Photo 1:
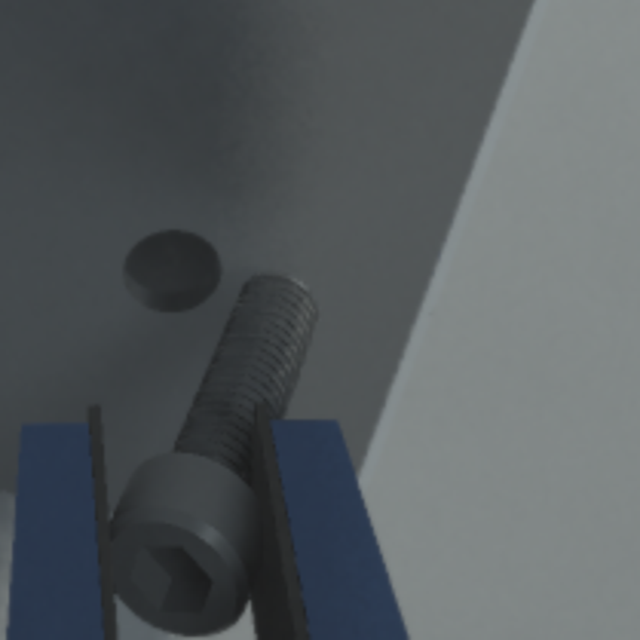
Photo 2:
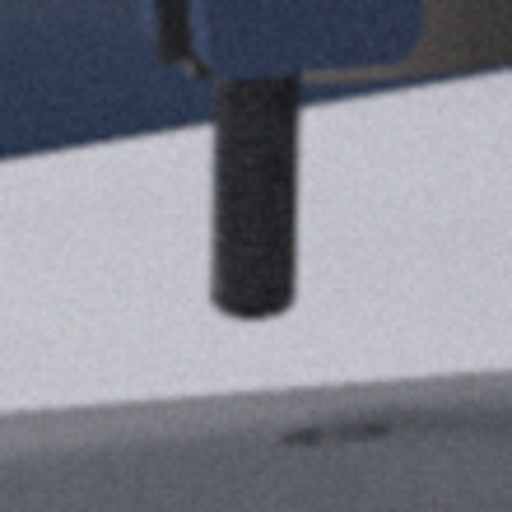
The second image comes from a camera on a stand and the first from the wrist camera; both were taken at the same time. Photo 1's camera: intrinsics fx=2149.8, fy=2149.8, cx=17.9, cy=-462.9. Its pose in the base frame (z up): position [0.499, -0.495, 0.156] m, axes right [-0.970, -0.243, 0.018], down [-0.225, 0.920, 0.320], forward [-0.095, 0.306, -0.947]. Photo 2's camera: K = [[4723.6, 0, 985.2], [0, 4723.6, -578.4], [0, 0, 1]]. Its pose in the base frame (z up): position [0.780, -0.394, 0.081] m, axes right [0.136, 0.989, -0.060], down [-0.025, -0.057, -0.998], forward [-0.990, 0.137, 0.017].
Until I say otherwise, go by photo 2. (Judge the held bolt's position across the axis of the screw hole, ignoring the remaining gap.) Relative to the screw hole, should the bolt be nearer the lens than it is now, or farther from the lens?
Nearer

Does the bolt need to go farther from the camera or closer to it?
Closer to the camera, by 5.9 mm.

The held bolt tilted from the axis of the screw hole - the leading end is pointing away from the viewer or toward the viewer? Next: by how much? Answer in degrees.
away, 21.2°

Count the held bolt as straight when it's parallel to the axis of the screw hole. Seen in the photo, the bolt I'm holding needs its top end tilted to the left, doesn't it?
Yes

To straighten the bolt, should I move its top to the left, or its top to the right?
Top to the left

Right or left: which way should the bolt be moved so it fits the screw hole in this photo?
right
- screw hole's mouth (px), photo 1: (172, 271)
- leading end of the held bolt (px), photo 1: (280, 304)
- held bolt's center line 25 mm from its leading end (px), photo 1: (181, 553)
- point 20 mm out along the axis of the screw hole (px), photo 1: (198, 465)
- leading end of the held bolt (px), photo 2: (253, 300)
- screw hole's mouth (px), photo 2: (336, 434)
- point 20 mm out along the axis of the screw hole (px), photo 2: (319, 134)
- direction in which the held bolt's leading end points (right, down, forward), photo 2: [-0.07, 0.94, 0.33]
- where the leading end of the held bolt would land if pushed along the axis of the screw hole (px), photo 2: (260, 424)
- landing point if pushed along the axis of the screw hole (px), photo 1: (265, 230)
